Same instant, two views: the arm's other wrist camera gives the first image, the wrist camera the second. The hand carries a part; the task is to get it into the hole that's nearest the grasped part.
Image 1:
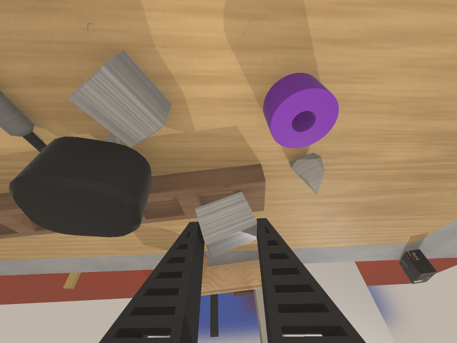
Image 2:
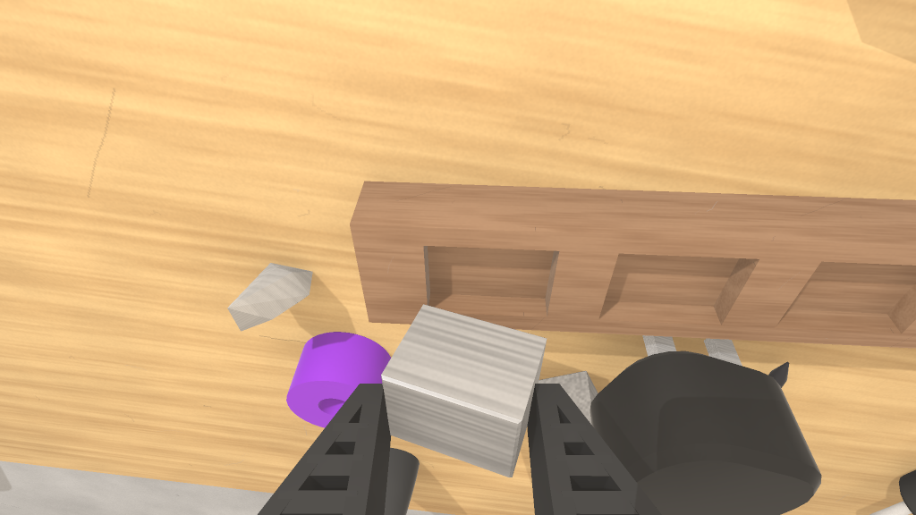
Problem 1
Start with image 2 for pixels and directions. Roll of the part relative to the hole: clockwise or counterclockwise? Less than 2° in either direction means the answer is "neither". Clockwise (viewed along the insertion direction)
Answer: neither
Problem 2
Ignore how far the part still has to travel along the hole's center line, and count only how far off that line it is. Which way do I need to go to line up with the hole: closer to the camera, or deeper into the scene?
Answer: Closer to the camera.
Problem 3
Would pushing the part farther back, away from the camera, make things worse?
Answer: Yes
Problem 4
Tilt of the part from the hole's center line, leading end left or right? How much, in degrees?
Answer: right, 17°
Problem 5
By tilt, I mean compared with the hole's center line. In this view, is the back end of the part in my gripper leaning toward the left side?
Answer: Yes
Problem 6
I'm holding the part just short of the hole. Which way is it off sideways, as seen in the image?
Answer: Left.
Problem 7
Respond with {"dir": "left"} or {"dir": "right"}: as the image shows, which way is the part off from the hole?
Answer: {"dir": "left"}
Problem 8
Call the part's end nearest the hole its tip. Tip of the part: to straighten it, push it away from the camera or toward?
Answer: Toward
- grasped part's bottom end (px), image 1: [220, 208]
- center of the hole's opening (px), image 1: [220, 202]
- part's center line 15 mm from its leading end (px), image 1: [229, 231]
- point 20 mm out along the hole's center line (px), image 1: [221, 229]
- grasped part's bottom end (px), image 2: [481, 350]
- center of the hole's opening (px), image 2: [488, 283]
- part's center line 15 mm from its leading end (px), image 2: [458, 404]
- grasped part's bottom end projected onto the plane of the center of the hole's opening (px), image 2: [483, 311]
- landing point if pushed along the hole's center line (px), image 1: [220, 193]
